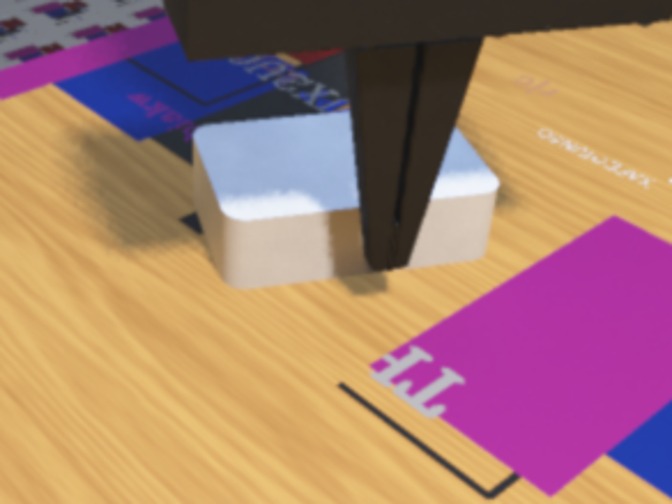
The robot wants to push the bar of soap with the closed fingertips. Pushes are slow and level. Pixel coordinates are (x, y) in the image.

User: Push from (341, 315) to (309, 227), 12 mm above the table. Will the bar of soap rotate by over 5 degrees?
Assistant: Yes.
